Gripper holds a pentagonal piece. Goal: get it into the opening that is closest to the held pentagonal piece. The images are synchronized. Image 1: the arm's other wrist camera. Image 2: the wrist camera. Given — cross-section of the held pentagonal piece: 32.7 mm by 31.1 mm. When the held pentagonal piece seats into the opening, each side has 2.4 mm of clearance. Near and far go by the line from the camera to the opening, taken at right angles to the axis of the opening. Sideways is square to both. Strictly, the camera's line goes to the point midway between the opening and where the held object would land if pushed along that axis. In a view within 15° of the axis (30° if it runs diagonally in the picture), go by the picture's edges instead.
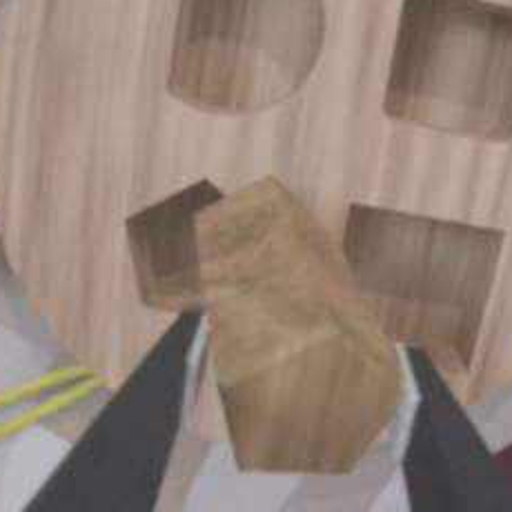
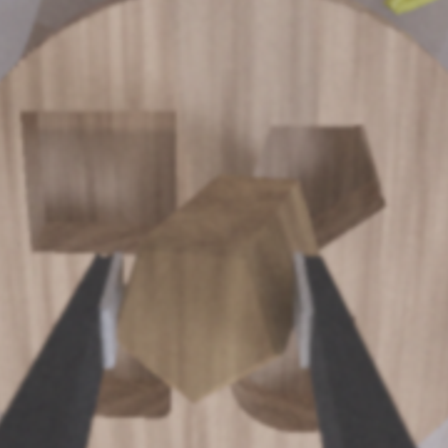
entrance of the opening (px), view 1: (194, 255)
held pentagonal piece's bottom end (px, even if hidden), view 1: (258, 239)
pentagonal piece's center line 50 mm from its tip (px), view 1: (294, 358)
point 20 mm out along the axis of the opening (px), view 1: (182, 279)
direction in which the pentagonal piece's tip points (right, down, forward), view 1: [-0.16, -0.49, 0.86]
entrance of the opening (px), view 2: (315, 185)
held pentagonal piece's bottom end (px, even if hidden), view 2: (257, 229)
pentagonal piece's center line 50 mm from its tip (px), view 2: (213, 292)
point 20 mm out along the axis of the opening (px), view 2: (324, 216)
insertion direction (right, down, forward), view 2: [0.00, -0.24, 0.97]
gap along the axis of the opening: 8 mm
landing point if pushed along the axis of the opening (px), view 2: (256, 217)
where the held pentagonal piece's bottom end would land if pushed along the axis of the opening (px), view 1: (260, 231)
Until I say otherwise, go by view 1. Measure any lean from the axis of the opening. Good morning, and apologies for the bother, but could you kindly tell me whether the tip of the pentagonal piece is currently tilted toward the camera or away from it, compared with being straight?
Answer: Toward
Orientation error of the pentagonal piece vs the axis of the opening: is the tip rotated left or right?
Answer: left
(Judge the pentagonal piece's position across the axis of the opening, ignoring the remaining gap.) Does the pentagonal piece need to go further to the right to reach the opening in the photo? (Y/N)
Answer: N
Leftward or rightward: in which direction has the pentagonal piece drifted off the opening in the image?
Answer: Rightward
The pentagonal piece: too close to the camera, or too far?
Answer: Too close
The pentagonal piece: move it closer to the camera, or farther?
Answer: Farther
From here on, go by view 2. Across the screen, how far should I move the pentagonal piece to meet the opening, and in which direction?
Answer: 17 mm to the right
